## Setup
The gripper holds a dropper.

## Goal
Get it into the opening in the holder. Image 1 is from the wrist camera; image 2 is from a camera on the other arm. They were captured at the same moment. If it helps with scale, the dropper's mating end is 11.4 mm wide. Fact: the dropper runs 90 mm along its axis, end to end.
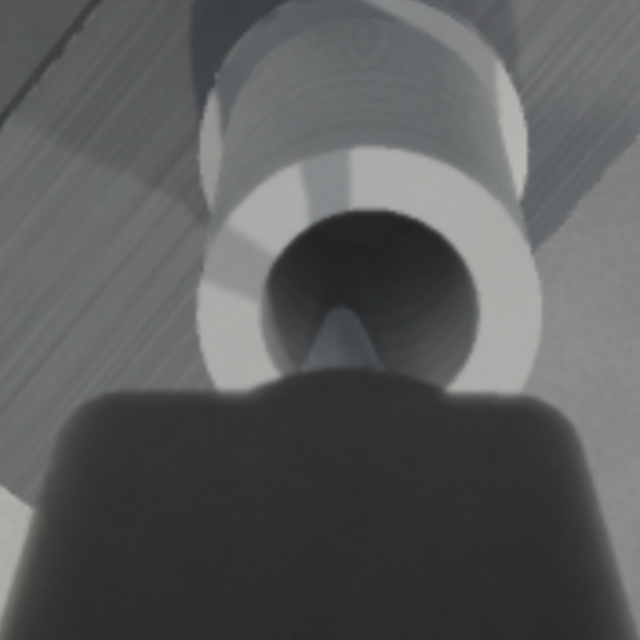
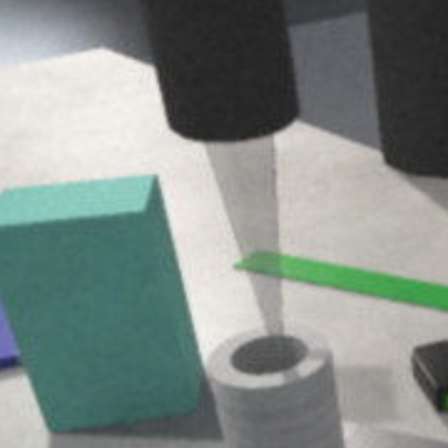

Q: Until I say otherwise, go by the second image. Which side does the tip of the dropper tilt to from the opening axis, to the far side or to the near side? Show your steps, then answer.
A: Tip at (278, 345)
50 mm back along its center line: (224, 62)
If it were straight, that would be at (225, 60)
The difference has a component of 2.2 px to the near side
At about 1.57 px/mm, that's 2.2 / 1.57 = 1.4 mm
Its back end leans asin(1.4 / 50) = 2° that way, so its tip points to the far side
Final answer: Far side
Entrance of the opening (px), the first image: (369, 314)
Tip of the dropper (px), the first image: (341, 324)
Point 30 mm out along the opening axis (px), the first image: (376, 486)
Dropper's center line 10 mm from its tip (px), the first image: (342, 371)
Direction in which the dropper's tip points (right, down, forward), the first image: [0.00, -0.25, 0.97]
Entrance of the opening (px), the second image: (269, 354)
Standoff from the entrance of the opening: 1.3 mm
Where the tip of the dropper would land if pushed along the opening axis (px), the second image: (279, 351)
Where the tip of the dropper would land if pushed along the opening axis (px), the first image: (341, 318)
